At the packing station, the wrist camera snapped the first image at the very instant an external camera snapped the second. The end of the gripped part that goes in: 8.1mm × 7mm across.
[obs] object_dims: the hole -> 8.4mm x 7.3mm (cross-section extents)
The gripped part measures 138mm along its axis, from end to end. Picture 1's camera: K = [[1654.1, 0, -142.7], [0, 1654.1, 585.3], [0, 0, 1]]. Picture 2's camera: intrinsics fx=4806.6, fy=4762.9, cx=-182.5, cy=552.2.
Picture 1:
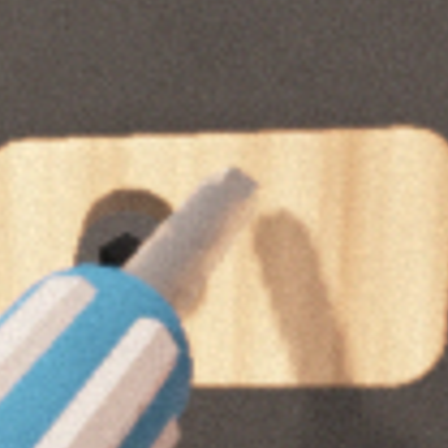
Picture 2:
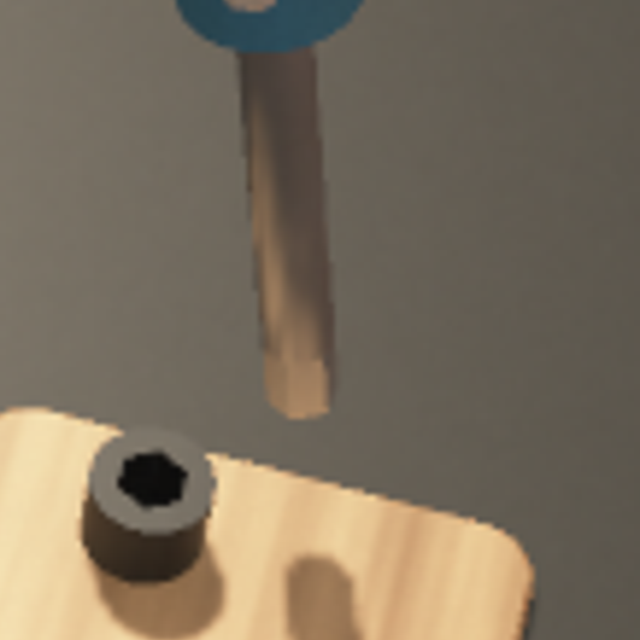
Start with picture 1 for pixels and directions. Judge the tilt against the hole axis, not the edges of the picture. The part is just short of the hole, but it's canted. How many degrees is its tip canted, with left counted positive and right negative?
-12°

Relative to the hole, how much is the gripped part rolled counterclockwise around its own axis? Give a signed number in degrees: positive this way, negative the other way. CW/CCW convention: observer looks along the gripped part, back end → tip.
-5

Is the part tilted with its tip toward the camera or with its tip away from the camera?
It's tilted 2° with its tip away from the camera.

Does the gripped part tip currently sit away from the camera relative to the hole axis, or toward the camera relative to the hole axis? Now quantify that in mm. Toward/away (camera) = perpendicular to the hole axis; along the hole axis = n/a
Toward, 12 mm

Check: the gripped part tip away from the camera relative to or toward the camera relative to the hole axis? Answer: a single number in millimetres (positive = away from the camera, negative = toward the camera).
-12
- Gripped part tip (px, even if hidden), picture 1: (231,195)
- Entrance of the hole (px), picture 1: (126,262)
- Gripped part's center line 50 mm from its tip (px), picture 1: (130,318)
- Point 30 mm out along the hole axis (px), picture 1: (112,346)
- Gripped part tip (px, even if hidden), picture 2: (303,396)
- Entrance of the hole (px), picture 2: (152,479)
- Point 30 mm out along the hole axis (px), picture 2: (183,321)
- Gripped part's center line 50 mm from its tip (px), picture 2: (277,80)
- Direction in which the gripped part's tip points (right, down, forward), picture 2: [0.13, 0.63, 0.77]
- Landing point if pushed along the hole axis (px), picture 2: (294,433)
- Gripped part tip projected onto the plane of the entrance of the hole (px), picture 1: (231,178)

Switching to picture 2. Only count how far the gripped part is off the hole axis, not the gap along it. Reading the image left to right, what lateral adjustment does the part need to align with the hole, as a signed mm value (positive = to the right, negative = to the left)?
-14 mm

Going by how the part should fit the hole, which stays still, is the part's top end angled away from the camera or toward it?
The top end is angled 4 degrees away from the camera.

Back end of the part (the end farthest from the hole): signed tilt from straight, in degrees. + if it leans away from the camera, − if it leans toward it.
4°
